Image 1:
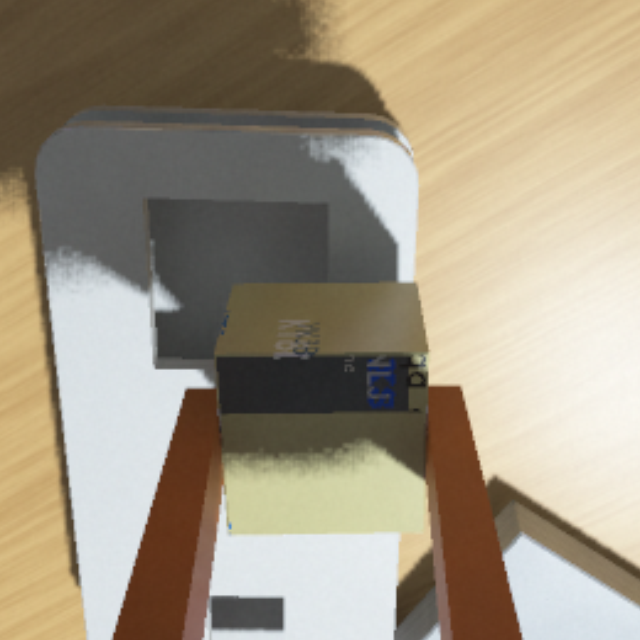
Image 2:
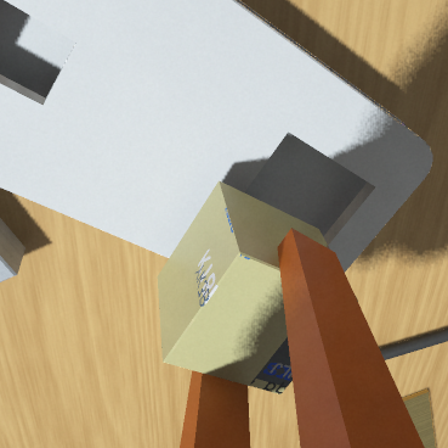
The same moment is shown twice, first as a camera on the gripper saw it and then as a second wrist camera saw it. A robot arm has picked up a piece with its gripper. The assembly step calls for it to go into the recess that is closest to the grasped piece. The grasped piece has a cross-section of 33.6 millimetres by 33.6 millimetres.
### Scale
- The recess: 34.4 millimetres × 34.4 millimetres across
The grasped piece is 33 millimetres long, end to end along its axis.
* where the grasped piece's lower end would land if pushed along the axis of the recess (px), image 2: [234, 234]
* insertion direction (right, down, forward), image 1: [-0.02, -0.46, 0.89]
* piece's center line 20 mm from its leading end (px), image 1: [325, 412]
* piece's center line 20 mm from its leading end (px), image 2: [252, 296]
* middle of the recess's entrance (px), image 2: [299, 206]
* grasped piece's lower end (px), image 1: [327, 366]
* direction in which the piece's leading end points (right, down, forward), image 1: [-0.02, -0.46, 0.89]
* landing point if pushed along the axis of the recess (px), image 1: [328, 347]
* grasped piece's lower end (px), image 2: [239, 251]
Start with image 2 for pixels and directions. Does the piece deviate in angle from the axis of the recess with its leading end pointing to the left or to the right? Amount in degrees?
0.0°
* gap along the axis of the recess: 8.9 mm
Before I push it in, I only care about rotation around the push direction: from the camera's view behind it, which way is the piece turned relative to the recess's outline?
Counterclockwise
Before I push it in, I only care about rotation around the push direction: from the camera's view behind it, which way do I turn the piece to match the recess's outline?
Clockwise
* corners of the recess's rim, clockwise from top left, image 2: [288, 131], [375, 187], [308, 269], [219, 226]
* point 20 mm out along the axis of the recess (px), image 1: [227, 327]
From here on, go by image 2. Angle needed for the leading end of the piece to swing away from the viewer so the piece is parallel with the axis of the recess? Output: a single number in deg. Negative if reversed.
0.0
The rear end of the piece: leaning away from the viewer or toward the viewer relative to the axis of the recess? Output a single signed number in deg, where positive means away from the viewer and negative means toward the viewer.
0.0
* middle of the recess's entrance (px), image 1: [238, 288]
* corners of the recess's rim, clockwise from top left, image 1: [142, 197], [329, 203], [326, 372], [153, 368]
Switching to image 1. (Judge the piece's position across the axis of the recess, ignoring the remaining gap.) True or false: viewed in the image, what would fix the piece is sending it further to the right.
False
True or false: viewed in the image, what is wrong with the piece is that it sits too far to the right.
True
